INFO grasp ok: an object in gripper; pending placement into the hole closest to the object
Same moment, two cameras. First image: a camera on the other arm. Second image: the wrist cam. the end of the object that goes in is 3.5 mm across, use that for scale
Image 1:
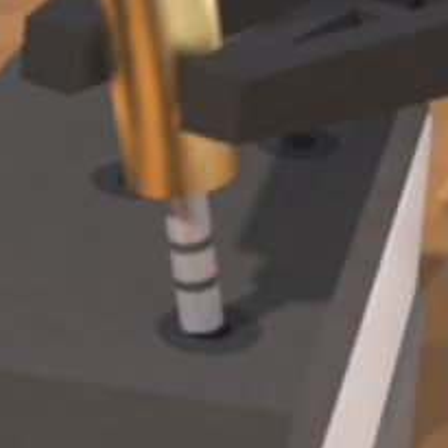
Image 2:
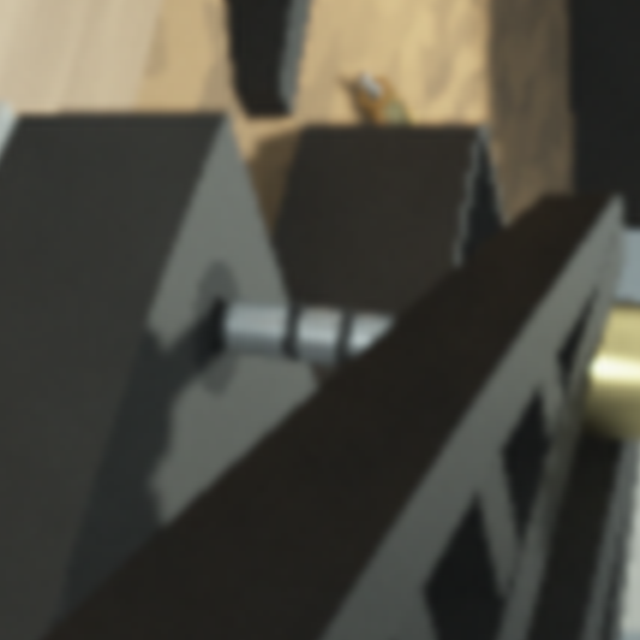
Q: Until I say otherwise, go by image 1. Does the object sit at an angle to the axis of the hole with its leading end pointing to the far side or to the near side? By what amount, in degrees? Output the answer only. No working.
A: near side, 1°

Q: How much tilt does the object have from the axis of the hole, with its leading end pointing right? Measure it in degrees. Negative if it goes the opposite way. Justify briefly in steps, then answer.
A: Leading end at (202, 327)
20 mm back along its center line: (171, 103)
If it were straight, that would be at (210, 103)
The difference has a component of 39.1 px left
At about 12.84 px/mm, that's 39.1 / 12.84 = 3.0 mm
Its tail end leans asin(3.0 / 20) = 9° that way, so its leading end points right
Answer: 9

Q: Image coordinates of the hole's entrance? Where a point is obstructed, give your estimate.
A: (209, 328)

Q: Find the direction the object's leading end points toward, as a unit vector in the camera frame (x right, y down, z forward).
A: [0.14, 0.89, 0.44]

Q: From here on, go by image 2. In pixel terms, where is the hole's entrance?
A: (217, 327)

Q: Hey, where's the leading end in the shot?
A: (226, 325)

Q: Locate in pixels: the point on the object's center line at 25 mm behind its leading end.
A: (604, 367)

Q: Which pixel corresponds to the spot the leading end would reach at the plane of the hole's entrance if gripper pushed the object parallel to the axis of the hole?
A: (221, 325)

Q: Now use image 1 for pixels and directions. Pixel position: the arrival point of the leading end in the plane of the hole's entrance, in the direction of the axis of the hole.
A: (202, 331)
